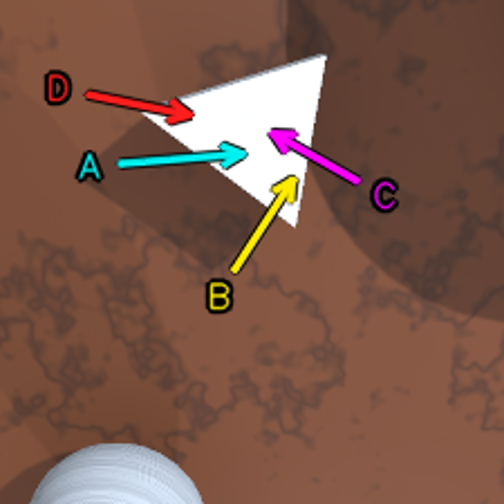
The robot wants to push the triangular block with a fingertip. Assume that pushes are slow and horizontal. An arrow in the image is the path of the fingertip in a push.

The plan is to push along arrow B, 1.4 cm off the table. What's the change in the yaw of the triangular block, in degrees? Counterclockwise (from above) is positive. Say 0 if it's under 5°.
38
